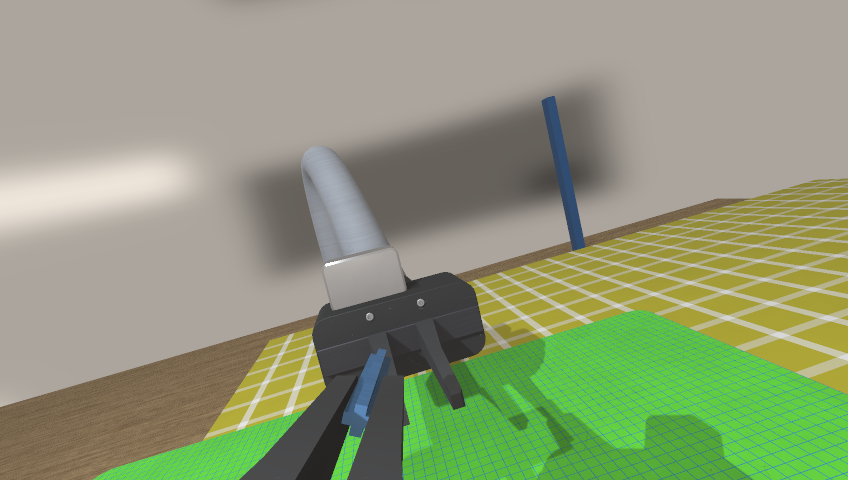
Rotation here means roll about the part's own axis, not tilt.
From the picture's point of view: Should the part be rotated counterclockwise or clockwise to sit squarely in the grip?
Counterclockwise
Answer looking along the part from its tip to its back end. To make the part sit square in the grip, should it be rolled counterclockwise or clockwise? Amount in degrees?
Clockwise, 12.6 deg
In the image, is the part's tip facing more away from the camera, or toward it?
Away
